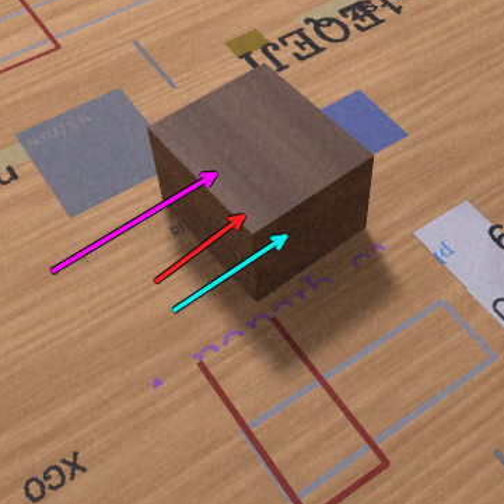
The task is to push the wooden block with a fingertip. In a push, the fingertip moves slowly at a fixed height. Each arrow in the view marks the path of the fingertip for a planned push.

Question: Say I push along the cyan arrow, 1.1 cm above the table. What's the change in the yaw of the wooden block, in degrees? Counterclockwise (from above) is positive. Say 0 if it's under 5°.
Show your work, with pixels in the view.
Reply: The push goes from (174, 309) to (284, 236).
In the view, it goes mostly right.
The center of mass is at (260, 179). Projected to the push's height, it's at (261, 186).
The push's line passes below the center of mass.
Pushing right, below the center of mass, turns it counterclockwise.
Answer: 36
